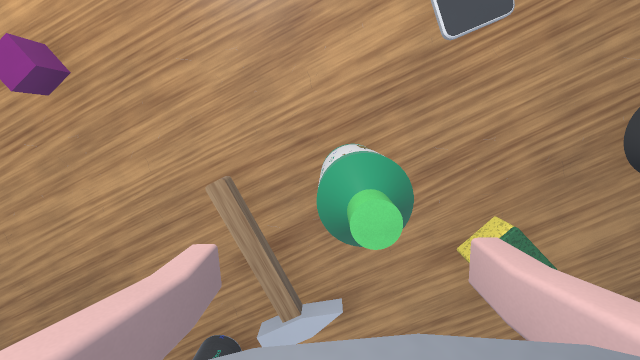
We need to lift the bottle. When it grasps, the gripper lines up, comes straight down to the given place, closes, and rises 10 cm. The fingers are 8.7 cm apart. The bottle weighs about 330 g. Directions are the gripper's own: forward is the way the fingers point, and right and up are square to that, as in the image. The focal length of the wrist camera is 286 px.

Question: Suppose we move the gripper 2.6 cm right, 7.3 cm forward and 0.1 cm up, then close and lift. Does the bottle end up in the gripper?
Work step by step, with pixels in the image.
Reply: Open fingertips: [307, 206] and [454, 202]
Their height above the table: 14.2 cm
Way in: clear.
The fingers overlap it by 2.1 cm from their tips.
Width at the pads: 2.7 cm
Once gripped, the pads press on it head-on.
Weight: about 330 g
Center of mass: [358, 187], 0.6 cm horizontally from the middle of where it's gripped
The pads can hold that.
Answer: Yes.

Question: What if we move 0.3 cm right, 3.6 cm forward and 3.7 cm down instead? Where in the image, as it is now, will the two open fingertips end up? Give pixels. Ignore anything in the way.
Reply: [259, 300] and [436, 297]

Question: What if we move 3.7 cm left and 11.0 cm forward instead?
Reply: [226, 196] and [344, 192]

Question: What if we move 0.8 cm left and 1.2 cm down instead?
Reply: [201, 298] and [445, 294]
